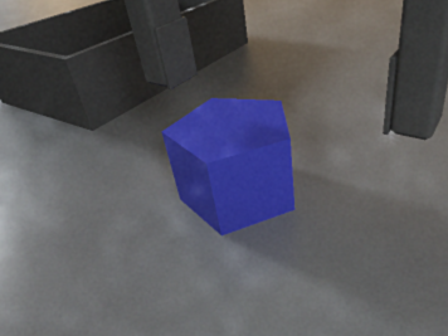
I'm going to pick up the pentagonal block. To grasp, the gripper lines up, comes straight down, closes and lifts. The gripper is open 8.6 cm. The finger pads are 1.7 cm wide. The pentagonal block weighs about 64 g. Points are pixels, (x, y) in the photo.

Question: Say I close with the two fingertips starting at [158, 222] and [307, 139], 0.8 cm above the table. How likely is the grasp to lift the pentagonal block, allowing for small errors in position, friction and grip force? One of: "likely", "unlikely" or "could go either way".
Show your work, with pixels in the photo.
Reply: Way in: clear.
The fingers overlap it by 2.9 cm from their tips.
Width at the pads: 5.1 cm
Once gripped, the pads press on it head-on.
Weight: about 64 g
Center of mass: [236, 160], 0.3 cm horizontally from the middle of where it's gripped
The pads can hold that.
Answer: likely
